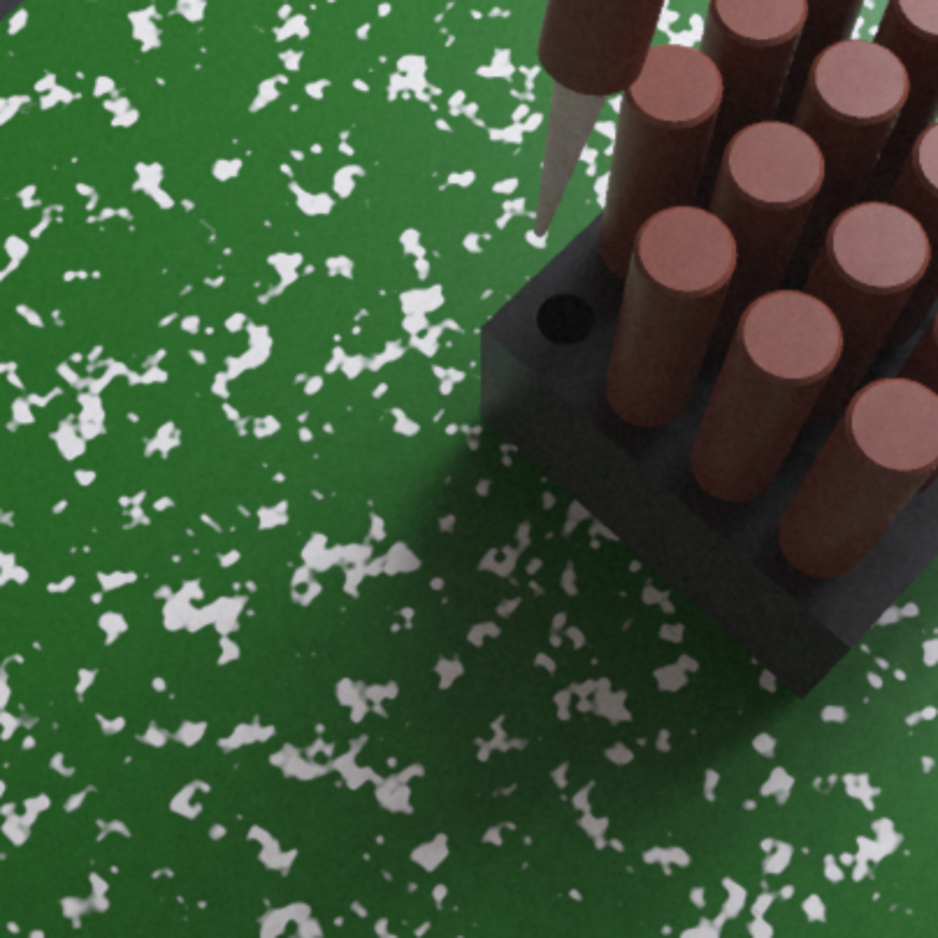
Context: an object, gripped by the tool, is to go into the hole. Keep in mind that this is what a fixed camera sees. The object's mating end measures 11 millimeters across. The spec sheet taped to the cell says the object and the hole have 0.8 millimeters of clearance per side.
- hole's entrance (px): (565, 319)
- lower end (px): (539, 233)
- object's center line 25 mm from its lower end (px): (563, 150)
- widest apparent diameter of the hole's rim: 58 px
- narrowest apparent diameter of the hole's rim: 52 px
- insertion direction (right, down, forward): [0.01, 0.31, 0.95]
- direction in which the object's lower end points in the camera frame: [-0.12, 0.43, 0.89]
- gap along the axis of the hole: 36 mm
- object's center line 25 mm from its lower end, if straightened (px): (545, 165)
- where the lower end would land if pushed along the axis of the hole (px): (533, 314)
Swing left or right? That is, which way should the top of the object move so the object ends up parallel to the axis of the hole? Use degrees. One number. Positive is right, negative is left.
-7
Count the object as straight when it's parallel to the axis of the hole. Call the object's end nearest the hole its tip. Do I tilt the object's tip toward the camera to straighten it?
No.
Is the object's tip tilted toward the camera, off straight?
Yes.
